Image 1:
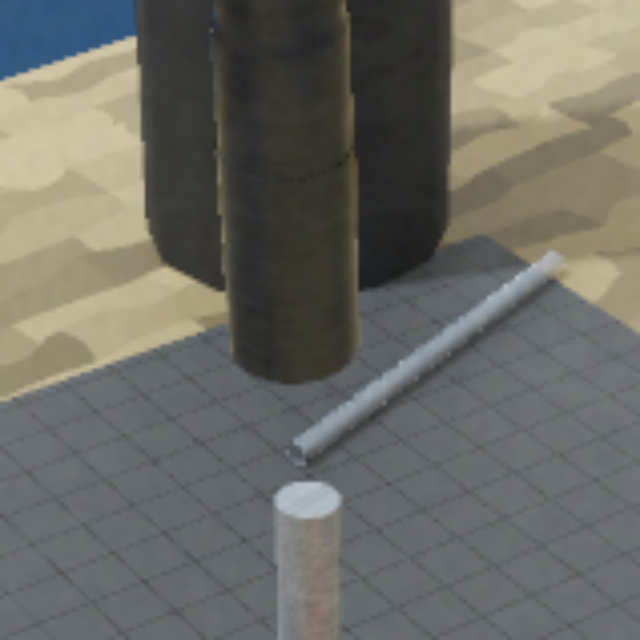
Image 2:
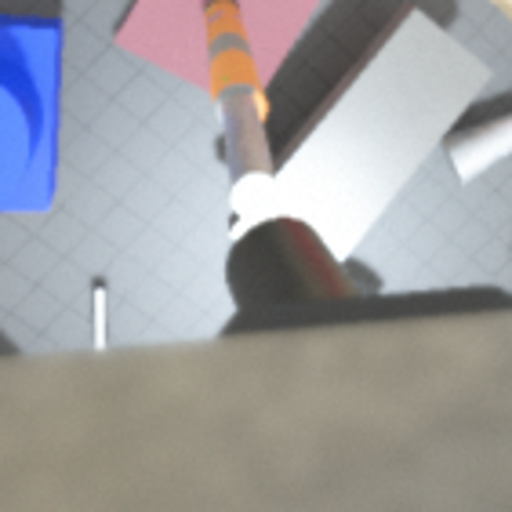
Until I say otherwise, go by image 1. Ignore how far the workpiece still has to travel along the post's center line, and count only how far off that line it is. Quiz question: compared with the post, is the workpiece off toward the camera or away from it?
Toward it

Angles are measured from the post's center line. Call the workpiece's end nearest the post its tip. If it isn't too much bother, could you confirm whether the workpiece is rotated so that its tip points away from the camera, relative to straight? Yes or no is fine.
Yes

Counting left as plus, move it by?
-1.0 mm

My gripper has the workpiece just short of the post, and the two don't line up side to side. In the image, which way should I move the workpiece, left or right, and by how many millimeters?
Right, 1.0 mm

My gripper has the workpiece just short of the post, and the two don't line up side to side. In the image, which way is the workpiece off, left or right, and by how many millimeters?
Left, 1.0 mm
